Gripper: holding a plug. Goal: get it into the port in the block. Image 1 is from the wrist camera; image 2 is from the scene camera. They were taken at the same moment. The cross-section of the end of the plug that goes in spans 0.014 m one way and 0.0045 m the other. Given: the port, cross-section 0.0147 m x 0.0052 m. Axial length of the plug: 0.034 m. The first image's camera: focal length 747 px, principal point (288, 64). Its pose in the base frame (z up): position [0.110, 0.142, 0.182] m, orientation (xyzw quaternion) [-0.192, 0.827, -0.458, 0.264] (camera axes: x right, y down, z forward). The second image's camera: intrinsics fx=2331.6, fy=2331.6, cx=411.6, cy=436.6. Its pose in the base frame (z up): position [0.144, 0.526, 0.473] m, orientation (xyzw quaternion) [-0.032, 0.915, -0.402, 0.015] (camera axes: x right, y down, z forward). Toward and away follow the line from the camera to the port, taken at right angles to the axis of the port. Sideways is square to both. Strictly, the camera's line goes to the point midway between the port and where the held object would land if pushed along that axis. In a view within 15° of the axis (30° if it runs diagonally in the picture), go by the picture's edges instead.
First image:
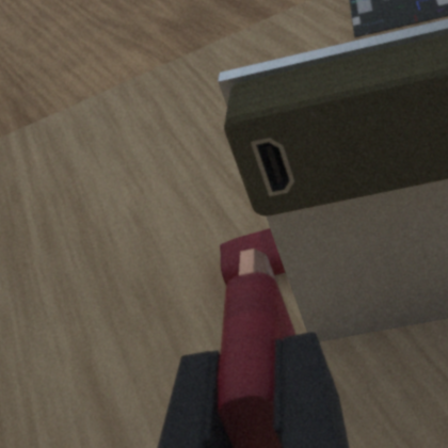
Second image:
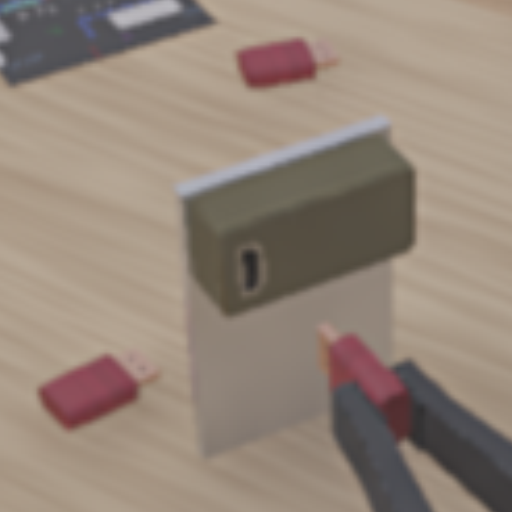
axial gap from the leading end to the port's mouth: 42 mm
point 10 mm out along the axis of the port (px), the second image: (268, 289)
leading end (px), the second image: (325, 343)
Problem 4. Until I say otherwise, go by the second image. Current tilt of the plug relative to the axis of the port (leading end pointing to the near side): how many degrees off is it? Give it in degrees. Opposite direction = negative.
1.6
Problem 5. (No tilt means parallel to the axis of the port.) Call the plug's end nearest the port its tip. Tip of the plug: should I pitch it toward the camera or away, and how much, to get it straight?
Away, 1.6°
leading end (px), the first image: (262, 274)
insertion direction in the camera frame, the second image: [-0.51, -0.58, 0.63]
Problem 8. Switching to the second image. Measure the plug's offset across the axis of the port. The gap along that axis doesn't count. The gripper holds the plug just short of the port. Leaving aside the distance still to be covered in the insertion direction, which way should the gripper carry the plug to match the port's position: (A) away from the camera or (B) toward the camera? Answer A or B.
A
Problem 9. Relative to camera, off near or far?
Near
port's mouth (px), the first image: (274, 166)
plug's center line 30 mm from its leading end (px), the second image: (385, 410)
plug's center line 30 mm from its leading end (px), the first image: (258, 410)
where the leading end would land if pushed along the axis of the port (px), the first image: (269, 153)
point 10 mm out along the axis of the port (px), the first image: (273, 191)
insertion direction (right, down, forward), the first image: [0.01, -0.46, 0.89]
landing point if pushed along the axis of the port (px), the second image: (250, 257)
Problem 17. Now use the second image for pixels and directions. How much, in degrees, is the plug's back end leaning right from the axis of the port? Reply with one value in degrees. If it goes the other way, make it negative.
0.5
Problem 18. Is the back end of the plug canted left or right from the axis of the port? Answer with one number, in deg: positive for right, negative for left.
0.5
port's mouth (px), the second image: (251, 269)
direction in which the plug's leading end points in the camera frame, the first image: [-0.01, -0.47, 0.88]
